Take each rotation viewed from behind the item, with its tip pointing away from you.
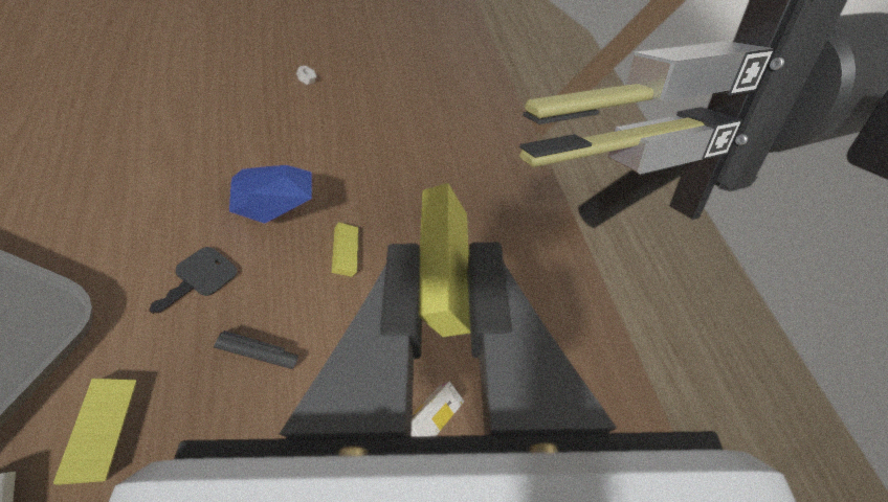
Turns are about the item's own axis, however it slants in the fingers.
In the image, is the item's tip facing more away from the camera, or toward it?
away
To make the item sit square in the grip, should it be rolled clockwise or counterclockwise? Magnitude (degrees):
clockwise, 23 degrees
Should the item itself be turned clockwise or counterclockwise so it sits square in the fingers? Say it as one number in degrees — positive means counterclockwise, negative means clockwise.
-23
